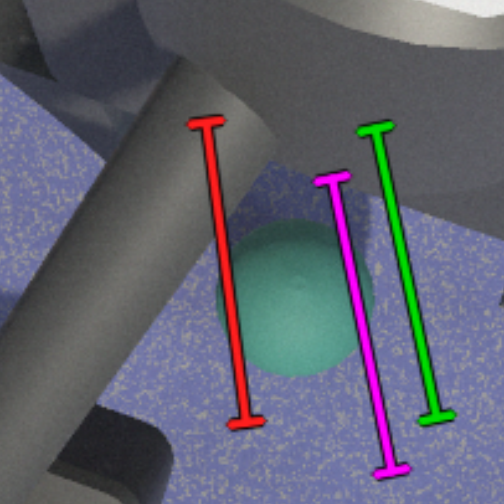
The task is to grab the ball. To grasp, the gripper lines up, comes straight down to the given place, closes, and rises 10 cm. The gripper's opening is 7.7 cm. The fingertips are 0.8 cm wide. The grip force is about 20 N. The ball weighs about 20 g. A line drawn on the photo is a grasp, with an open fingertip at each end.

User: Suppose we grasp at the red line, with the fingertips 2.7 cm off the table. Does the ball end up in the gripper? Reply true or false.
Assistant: false
